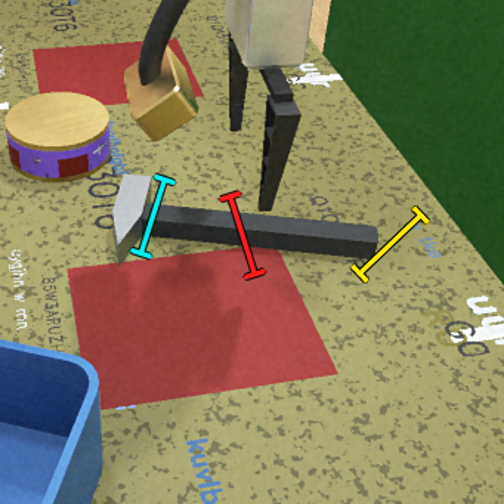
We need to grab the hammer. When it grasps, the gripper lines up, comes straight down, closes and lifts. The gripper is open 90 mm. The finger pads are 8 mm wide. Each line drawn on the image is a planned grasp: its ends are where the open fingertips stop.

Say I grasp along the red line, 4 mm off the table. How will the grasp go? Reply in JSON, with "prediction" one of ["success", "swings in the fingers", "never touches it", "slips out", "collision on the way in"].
{"prediction": "swings in the fingers"}
